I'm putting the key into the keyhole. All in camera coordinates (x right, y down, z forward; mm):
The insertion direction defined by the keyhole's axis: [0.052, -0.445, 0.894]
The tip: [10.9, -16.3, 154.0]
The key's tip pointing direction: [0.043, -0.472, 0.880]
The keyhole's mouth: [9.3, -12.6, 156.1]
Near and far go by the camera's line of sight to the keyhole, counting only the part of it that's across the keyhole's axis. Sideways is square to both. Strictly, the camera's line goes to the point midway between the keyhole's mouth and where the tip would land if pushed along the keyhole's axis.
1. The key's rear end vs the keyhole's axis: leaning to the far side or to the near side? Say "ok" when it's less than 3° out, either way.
ok

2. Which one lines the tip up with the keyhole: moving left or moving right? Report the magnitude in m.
0.0017 m left

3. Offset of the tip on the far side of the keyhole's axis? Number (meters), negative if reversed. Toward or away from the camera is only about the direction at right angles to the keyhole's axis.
-0.0041

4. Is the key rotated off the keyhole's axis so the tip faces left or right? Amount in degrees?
0°
